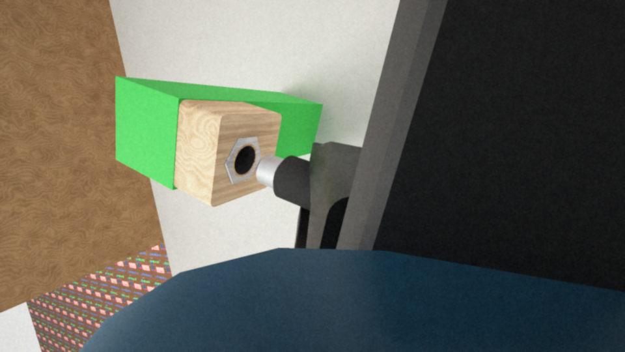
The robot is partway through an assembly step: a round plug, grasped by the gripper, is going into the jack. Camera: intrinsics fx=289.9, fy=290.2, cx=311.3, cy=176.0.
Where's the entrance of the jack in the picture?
(245, 160)
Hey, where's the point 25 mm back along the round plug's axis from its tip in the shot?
(306, 184)
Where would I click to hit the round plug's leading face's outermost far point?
(267, 169)
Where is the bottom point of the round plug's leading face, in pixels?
(258, 177)
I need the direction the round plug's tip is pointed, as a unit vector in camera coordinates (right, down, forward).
[-0.87, -0.31, 0.39]
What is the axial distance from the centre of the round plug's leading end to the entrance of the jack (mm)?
11.2 mm
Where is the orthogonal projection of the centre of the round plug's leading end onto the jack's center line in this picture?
(262, 167)
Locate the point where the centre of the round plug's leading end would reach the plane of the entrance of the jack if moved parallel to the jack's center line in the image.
(245, 160)
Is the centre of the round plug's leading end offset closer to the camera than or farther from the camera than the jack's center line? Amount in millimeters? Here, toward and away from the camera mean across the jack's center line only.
Farther, 0.1 mm
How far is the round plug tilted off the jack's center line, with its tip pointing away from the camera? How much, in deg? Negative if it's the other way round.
0
